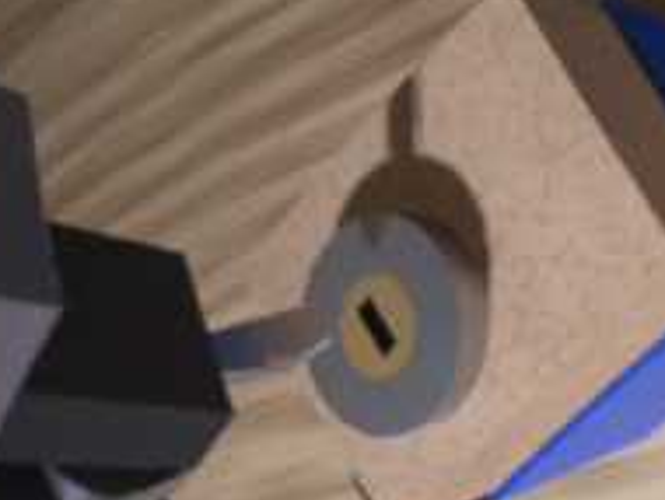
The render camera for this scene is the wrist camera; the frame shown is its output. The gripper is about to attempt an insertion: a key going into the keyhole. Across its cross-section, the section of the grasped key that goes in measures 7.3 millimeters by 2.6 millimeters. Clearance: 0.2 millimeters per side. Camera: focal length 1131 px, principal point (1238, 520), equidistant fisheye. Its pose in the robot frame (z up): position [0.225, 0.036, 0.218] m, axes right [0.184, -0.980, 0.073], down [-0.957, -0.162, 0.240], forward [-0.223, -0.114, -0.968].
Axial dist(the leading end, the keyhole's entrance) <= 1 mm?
No
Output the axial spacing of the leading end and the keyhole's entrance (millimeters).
9 mm
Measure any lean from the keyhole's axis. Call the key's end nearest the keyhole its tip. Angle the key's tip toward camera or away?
away
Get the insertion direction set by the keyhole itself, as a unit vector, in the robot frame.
[0.00, 0.00, -1.00]
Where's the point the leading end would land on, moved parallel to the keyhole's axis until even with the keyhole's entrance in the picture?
(373, 324)
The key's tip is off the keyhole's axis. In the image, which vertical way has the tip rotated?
Up
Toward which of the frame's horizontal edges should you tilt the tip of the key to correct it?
Toward the bottom edge
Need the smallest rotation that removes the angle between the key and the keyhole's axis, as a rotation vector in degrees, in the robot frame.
[3, 5, 0]
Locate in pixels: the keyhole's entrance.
(376, 326)
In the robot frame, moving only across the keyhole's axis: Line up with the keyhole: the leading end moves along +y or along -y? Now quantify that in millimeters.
-y, 1 mm
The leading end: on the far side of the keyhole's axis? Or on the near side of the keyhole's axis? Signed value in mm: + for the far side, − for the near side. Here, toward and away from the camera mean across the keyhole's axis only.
+1
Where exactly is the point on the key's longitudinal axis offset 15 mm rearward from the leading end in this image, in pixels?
(242, 358)
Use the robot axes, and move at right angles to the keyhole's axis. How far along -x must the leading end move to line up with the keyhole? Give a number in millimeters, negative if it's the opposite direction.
0
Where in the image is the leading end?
(328, 332)
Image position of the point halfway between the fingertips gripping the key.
(164, 408)
